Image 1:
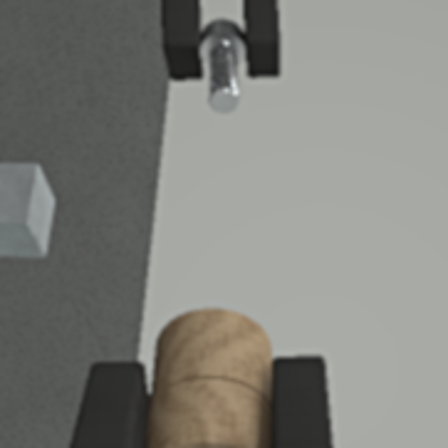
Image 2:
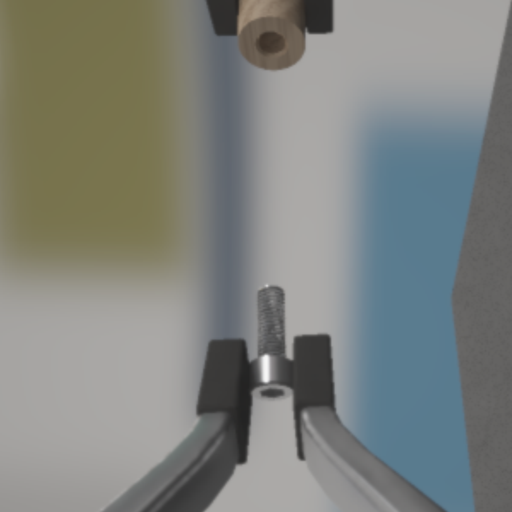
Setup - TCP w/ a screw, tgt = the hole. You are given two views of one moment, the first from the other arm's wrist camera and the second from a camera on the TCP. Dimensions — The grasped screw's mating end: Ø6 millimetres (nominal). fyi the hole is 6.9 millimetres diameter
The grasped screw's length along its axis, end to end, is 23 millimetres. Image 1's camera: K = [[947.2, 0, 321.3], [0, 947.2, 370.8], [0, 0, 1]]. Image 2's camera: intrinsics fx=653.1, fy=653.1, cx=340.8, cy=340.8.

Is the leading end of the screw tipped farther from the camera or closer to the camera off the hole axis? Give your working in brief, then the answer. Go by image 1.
Leading end at (223, 101)
20 mm back along its center line: (222, 45)
If it were straight, that would be at (225, 52)
The difference has a component of 6.8 px closer to the camera
At about 4.41 px/mm, that's 6.8 / 4.41 = 1.5 mm
Its rear end leans asin(1.5 / 20) = 4° that way, so its leading end points farther from the camera
So: Farther
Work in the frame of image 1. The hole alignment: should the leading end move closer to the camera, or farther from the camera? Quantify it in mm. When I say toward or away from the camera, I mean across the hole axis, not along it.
0.0 mm
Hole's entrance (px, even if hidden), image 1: (213, 351)
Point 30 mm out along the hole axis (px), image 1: (219, 225)
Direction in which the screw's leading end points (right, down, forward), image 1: [0.07, 0.77, -0.63]
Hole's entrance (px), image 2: (271, 44)
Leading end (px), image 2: (270, 291)
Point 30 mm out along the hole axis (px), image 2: (271, 140)
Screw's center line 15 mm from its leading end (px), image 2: (271, 355)
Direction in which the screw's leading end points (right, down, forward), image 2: [-0.06, -0.89, 0.45]
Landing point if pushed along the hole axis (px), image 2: (272, 44)
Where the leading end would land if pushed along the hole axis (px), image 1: (213, 351)
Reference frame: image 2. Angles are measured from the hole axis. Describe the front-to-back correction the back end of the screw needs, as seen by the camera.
Leaning away from the camera
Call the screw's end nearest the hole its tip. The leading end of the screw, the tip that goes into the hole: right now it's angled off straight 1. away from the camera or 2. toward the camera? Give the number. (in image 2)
1
